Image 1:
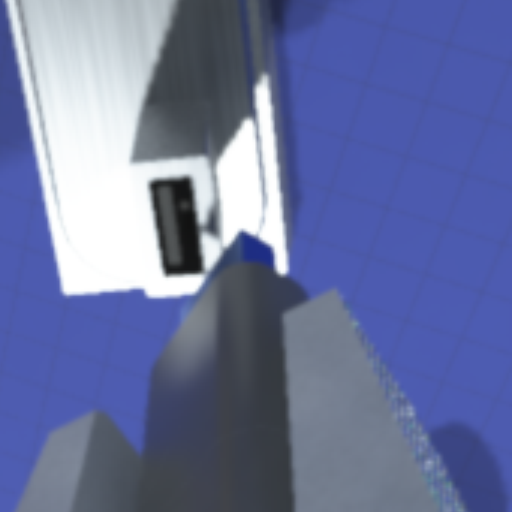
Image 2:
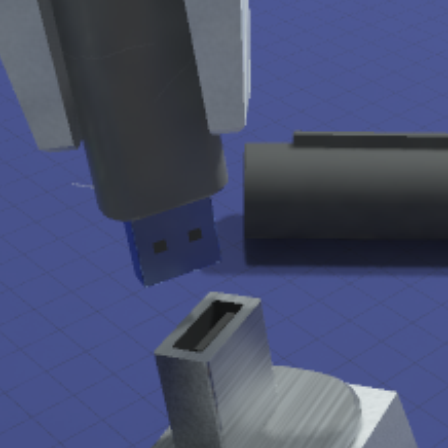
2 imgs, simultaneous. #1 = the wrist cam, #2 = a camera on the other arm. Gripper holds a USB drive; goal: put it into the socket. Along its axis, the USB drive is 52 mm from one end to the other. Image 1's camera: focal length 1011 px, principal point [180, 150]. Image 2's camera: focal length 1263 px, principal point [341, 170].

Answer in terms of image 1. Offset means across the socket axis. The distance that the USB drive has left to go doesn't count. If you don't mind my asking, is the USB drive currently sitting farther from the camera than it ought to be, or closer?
farther

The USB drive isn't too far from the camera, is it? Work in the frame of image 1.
Yes, it is.

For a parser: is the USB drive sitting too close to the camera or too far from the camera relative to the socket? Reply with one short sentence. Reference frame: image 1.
It is too far from the camera.

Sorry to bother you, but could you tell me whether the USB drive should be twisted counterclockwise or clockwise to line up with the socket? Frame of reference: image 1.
Counterclockwise

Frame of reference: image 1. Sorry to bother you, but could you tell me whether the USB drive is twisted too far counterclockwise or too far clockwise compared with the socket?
Clockwise

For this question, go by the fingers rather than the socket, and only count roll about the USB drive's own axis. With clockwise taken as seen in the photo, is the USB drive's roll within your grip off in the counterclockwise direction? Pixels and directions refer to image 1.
Yes

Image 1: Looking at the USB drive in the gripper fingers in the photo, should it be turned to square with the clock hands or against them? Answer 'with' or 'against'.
with

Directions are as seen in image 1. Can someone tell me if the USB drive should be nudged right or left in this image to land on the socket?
It should be nudged left.

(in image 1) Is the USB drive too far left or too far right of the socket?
right
